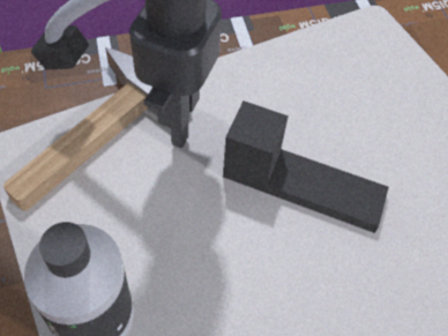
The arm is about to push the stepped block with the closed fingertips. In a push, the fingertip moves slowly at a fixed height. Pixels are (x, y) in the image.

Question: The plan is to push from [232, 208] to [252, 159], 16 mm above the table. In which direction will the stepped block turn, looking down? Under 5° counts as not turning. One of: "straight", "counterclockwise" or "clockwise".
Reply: clockwise
